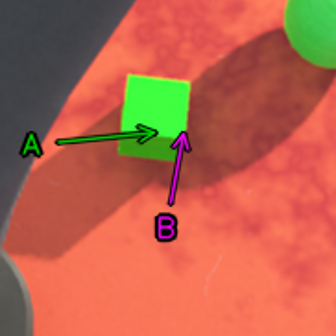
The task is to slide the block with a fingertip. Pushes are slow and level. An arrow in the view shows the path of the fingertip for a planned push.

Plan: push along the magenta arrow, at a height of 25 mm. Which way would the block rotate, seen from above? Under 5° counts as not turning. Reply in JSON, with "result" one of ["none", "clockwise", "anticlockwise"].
{"result": "anticlockwise"}
